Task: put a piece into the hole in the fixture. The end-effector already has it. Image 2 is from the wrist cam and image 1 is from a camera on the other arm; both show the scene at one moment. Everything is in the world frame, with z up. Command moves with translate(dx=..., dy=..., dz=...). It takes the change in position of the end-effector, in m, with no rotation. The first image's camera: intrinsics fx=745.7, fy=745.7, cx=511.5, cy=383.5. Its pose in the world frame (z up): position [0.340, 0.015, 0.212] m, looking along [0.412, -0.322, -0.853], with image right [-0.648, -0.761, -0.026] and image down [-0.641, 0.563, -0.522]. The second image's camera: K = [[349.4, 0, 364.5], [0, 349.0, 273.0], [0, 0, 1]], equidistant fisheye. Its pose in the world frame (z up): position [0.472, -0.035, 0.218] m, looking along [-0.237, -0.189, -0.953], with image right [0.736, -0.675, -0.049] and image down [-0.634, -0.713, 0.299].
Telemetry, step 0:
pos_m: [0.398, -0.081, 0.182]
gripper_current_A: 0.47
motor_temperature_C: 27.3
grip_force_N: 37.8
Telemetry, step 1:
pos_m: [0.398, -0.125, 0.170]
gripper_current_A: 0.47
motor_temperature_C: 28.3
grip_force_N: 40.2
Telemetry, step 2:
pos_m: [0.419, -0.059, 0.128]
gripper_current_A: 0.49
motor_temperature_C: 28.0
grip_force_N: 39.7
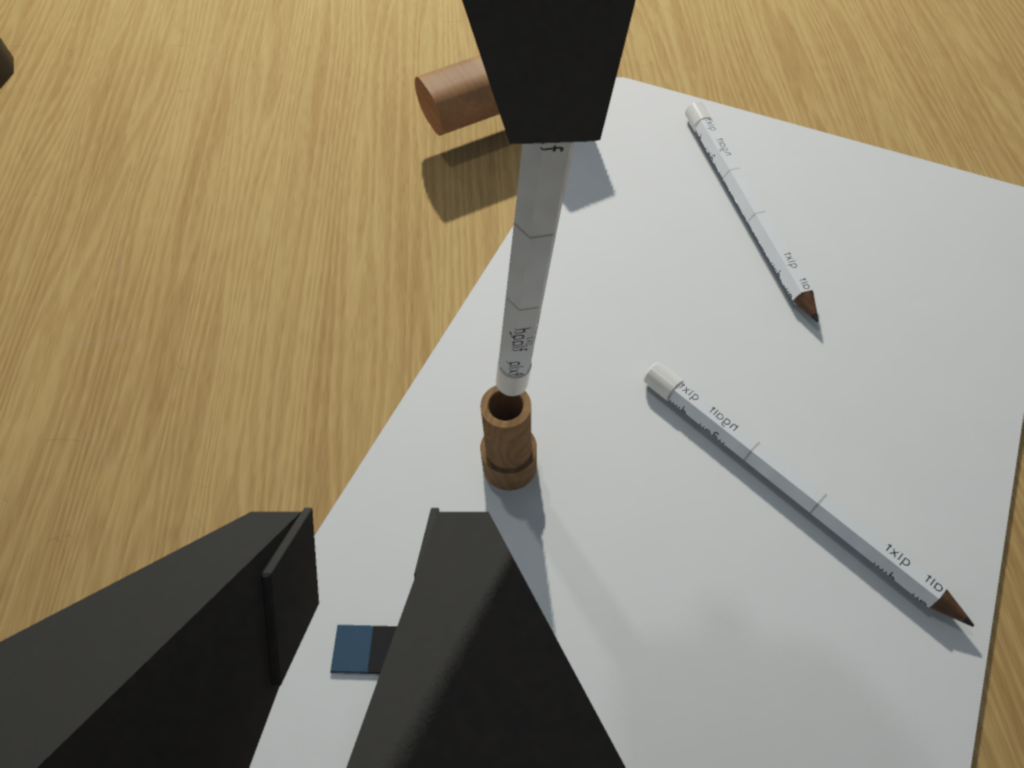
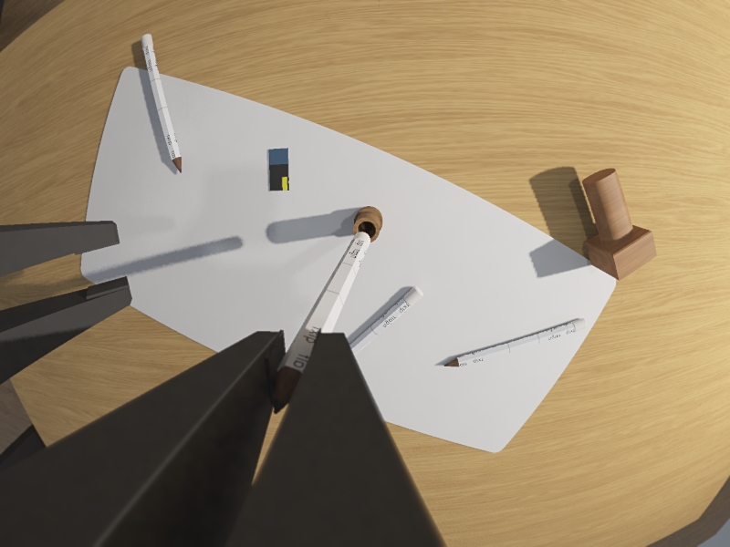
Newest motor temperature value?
28.0 C
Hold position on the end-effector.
translate(dx=0.000, dy=0.000, dz=0.000)
